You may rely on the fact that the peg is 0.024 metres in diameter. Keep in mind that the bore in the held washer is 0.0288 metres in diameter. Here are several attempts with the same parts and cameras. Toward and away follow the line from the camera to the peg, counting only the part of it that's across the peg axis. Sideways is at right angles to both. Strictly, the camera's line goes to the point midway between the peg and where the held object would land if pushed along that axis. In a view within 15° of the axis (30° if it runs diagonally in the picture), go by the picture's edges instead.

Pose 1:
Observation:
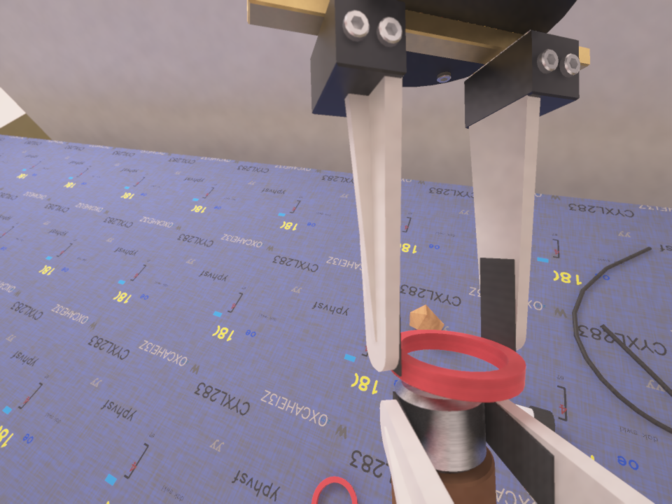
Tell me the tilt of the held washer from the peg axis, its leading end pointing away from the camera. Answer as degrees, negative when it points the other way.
2

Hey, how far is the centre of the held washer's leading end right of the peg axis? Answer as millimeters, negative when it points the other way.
4

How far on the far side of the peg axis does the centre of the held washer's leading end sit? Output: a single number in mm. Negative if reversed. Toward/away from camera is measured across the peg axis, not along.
3

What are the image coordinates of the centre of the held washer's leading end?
[450, 368]

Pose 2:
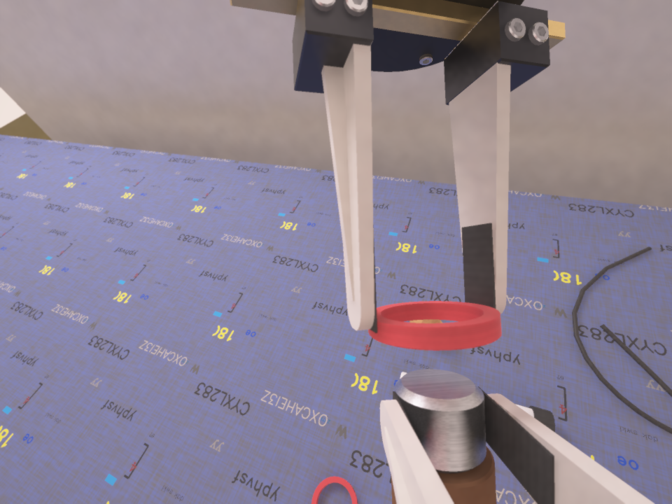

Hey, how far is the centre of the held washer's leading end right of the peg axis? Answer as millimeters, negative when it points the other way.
-1

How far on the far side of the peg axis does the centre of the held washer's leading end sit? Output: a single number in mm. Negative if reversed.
2

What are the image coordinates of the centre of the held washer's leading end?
[431, 330]

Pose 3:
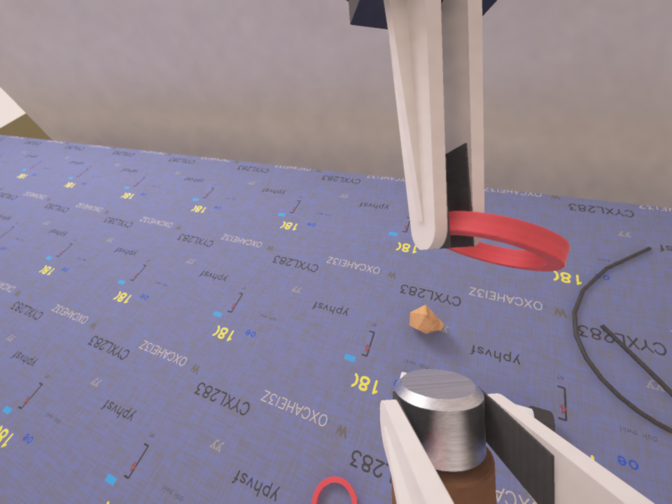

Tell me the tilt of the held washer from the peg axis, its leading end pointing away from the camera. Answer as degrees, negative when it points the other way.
-12

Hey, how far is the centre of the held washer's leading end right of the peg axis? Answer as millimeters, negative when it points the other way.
16

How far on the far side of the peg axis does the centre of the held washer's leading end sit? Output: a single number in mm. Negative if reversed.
11

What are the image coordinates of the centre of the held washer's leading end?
[489, 251]

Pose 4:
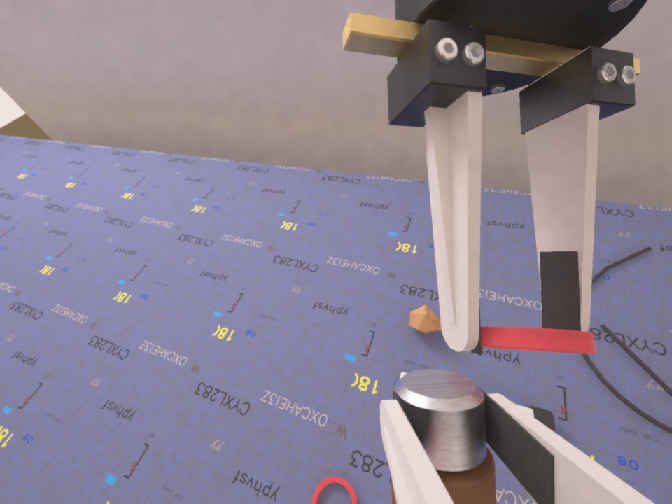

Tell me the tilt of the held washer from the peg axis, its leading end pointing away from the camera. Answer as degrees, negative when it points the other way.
-17

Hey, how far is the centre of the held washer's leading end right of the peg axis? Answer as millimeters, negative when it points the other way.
23

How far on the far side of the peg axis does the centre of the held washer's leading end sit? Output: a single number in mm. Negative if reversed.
21

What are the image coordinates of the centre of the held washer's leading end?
[521, 349]

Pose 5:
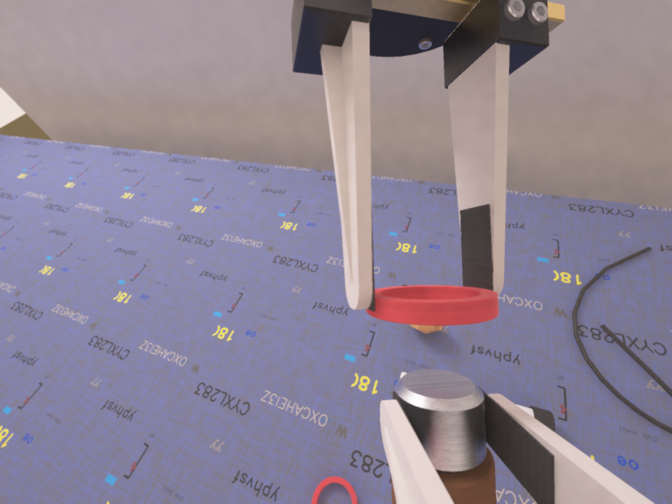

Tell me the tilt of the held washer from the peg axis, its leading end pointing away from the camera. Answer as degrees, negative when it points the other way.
0

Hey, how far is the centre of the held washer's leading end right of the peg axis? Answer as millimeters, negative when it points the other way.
-2

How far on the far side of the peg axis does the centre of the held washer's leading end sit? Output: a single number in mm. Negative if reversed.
2

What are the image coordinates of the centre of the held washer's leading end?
[428, 311]

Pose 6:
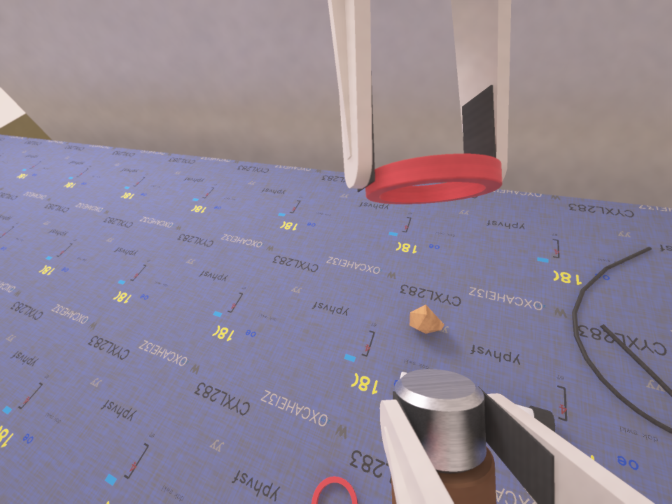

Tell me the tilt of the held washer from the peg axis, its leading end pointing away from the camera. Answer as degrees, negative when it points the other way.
0

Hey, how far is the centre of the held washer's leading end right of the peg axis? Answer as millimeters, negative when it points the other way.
0

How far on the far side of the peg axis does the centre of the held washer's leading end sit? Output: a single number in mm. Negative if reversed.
0

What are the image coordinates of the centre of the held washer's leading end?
[429, 194]

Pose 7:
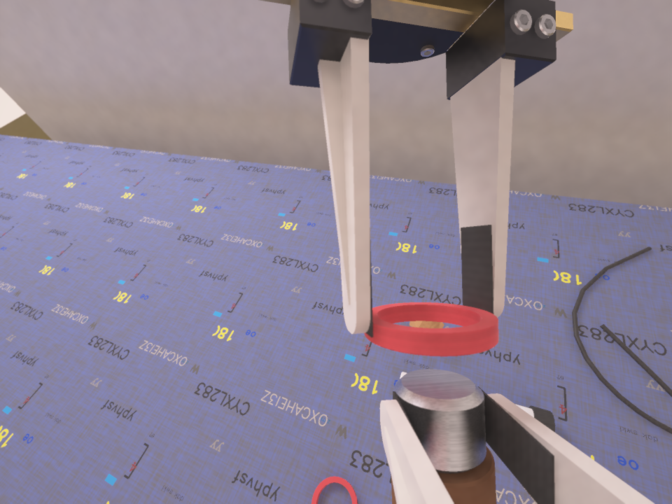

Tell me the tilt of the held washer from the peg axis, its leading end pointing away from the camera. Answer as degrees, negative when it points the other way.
2

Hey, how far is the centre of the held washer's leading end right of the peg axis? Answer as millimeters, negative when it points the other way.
-2

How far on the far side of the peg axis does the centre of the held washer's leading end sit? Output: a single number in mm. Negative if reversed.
1

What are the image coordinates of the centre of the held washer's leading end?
[427, 333]

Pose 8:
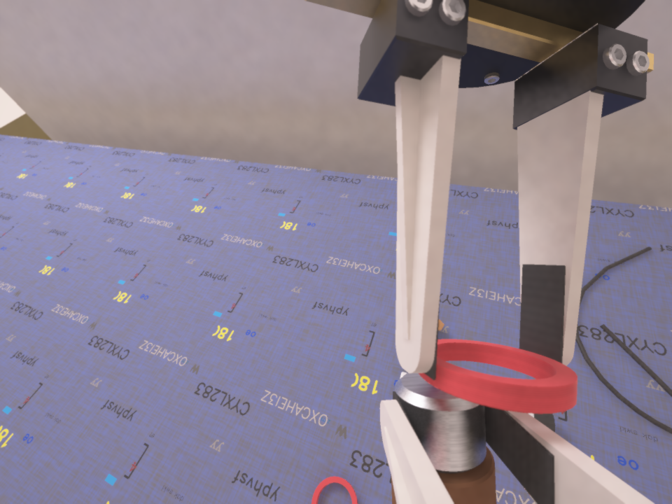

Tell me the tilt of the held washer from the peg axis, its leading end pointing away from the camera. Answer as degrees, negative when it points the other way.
-3

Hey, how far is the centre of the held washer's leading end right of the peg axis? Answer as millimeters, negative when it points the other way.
13

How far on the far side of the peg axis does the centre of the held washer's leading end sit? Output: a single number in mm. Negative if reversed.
-2

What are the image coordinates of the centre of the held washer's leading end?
[488, 379]
